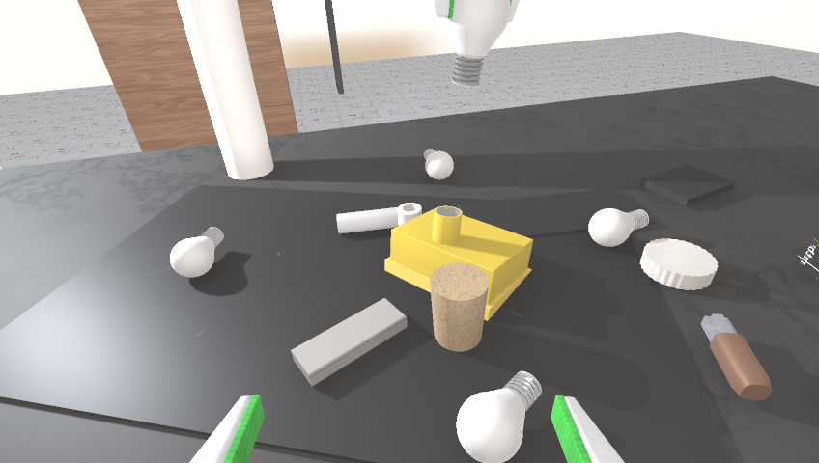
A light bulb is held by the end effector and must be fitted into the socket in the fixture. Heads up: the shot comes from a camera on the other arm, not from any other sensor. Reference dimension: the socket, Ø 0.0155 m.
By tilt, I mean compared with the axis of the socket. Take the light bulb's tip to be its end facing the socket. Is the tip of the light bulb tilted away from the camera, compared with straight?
Yes
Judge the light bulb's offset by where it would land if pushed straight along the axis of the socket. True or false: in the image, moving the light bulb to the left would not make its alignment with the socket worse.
True
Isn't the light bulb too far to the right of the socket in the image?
Yes
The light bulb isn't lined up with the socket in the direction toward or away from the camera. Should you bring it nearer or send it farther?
Farther
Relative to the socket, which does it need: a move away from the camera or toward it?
away
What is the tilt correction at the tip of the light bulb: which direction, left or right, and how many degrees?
Right, 4°
